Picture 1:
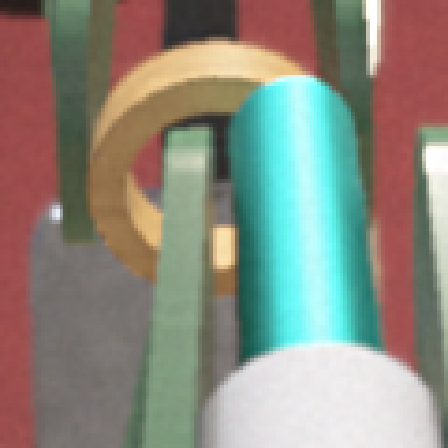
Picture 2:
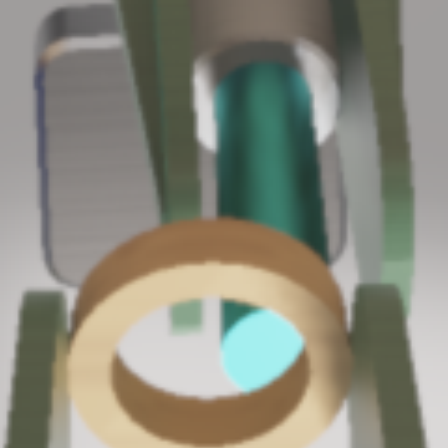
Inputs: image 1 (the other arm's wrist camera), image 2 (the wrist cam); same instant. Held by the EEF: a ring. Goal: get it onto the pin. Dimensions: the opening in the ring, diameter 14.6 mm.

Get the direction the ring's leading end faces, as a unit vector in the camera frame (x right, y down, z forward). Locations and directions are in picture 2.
[-0.04, -0.48, 0.88]
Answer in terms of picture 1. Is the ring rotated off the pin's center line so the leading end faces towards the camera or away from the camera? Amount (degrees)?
0°
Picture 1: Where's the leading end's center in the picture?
(217, 190)
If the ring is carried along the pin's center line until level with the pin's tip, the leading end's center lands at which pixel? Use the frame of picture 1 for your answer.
(218, 239)
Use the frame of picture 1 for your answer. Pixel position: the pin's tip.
(292, 133)
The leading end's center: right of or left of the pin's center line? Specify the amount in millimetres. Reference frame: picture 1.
6 mm left
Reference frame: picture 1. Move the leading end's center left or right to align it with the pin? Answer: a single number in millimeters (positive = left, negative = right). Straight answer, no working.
-6
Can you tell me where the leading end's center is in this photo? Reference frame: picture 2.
(209, 324)
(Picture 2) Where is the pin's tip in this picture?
(280, 354)
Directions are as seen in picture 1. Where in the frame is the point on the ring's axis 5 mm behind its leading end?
(216, 154)
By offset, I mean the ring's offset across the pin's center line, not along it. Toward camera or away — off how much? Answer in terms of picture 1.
9 mm away from the camera.
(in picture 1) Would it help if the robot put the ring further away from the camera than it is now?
No
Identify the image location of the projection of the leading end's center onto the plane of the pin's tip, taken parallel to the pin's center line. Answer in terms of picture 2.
(207, 266)
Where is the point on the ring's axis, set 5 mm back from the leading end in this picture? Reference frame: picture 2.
(210, 372)
